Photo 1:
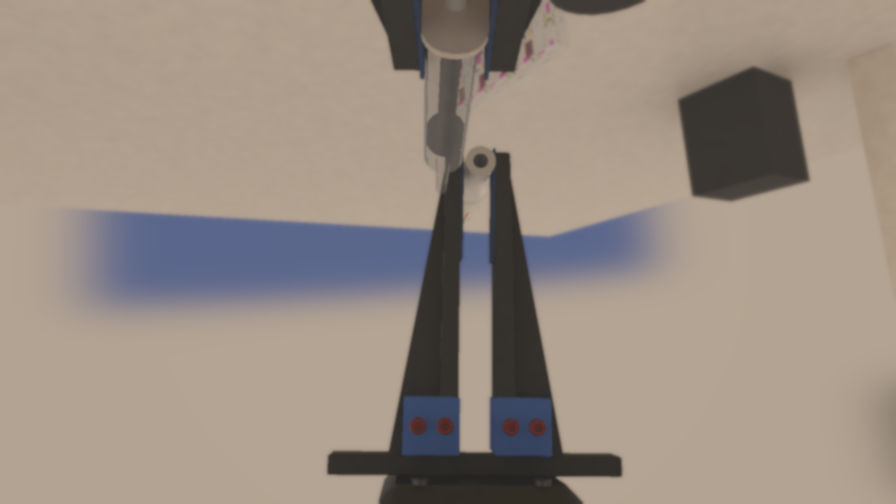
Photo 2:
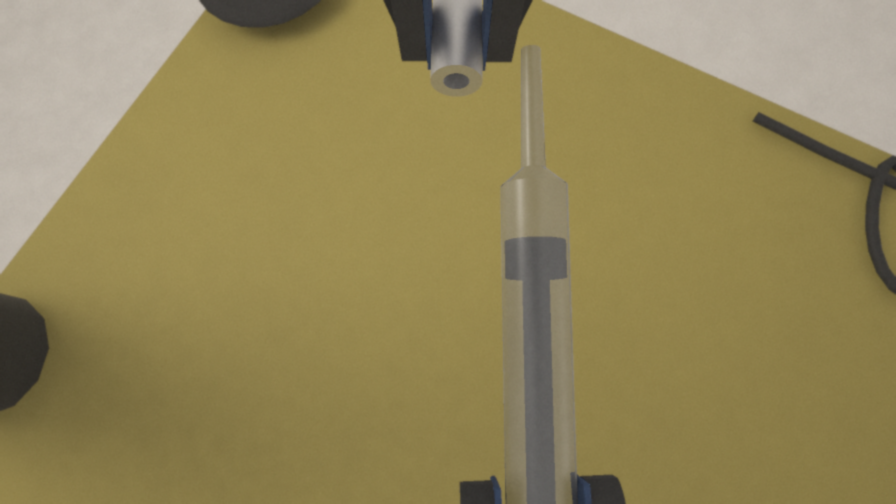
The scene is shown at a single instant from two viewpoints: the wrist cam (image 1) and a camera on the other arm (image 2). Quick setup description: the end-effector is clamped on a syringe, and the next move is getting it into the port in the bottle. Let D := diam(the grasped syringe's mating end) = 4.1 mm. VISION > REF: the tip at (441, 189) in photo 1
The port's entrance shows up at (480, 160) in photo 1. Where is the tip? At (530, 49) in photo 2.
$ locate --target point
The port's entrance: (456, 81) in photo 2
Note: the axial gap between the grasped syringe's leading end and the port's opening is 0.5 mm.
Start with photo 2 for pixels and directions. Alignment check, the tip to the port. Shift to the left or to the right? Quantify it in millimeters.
13.2 mm left
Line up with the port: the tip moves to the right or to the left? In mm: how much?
13.2 mm left
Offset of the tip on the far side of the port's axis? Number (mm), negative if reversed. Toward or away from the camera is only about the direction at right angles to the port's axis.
-8.9
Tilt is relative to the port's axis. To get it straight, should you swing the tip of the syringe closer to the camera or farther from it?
farther
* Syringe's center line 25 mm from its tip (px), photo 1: (443, 153)
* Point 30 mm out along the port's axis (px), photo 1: (493, 133)
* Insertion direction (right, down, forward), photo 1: [-0.06, 0.09, 0.99]
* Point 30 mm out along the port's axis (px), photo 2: (454, 231)
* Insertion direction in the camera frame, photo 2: [0.02, -0.94, 0.34]
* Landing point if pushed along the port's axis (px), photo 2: (530, 47)
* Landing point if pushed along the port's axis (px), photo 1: (441, 189)
